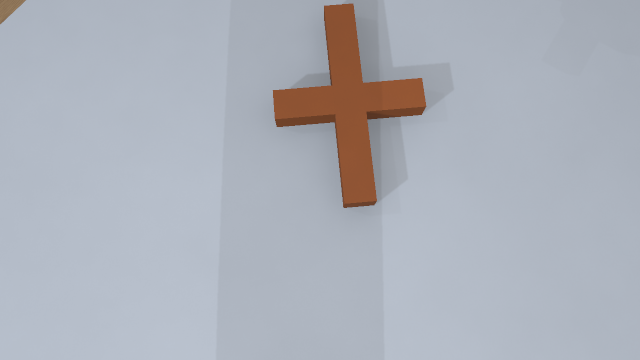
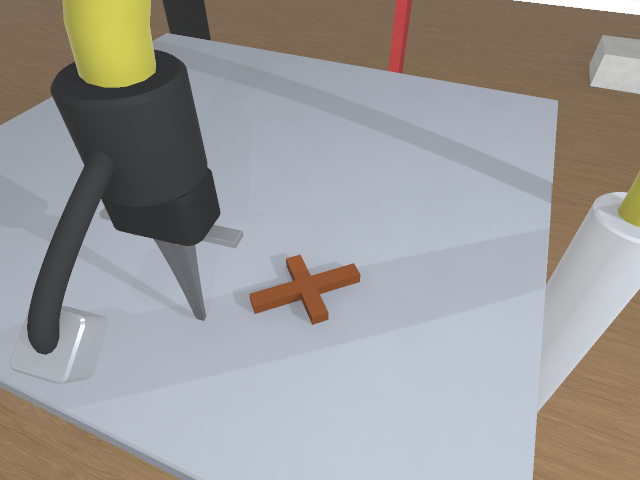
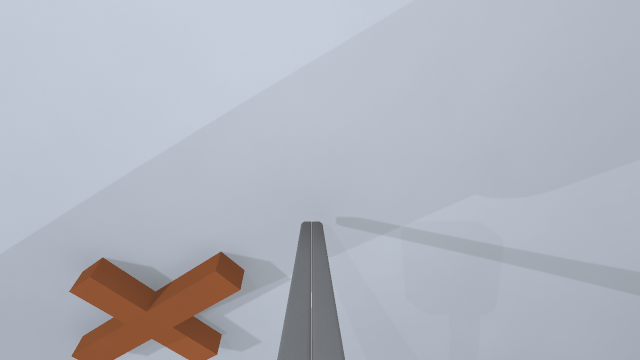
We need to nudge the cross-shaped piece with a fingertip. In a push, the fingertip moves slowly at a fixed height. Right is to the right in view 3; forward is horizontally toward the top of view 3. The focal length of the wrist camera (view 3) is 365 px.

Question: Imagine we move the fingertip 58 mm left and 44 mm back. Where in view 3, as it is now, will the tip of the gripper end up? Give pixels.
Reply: (194, 294)

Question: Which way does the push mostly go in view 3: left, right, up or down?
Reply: left

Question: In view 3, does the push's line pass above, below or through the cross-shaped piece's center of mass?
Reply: Through it

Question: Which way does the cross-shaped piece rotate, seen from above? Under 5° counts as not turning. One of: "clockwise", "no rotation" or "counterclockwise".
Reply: no rotation

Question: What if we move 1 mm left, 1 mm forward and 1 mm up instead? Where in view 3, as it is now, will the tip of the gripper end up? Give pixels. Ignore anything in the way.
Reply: (310, 223)

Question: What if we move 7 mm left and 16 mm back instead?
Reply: (297, 252)
